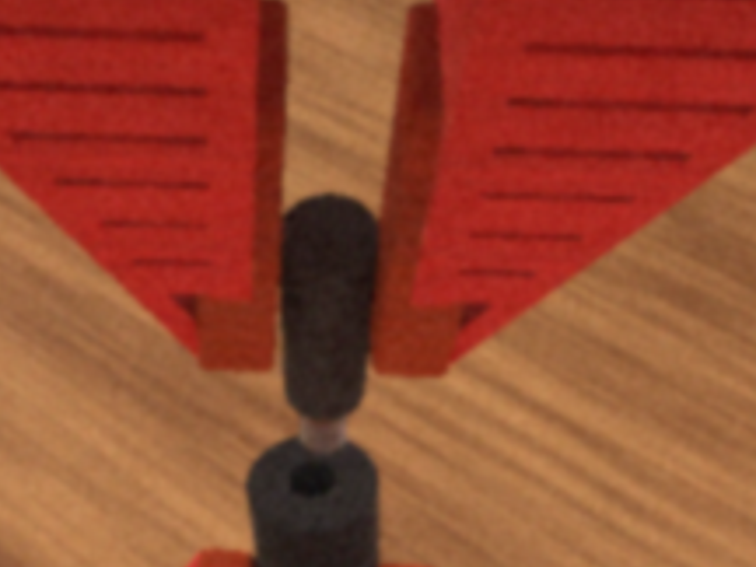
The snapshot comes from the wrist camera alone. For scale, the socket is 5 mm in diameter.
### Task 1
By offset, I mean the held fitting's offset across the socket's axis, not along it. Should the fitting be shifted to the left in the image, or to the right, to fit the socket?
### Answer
It should be shifted to the left.
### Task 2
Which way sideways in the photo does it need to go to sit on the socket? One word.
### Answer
left
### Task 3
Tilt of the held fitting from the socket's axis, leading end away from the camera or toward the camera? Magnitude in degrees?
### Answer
11.0° away
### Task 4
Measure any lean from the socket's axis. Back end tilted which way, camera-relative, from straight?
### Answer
Toward the camera.
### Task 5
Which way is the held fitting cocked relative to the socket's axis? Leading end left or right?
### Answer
Left
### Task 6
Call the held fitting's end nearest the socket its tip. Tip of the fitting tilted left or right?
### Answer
Left
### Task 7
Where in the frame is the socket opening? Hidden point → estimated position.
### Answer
(311, 479)
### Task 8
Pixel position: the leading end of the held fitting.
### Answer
(323, 434)
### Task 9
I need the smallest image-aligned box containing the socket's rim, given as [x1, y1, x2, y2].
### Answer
[287, 461, 336, 497]
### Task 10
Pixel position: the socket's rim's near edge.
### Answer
(313, 497)
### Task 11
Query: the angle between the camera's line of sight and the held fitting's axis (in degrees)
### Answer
33.2
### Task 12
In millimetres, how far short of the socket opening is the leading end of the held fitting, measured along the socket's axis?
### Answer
7 mm
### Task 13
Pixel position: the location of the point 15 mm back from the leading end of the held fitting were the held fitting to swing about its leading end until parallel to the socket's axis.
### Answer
(315, 313)
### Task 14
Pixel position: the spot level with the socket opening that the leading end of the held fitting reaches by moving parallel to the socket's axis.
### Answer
(326, 481)
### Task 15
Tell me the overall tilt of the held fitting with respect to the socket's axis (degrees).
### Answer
11.3
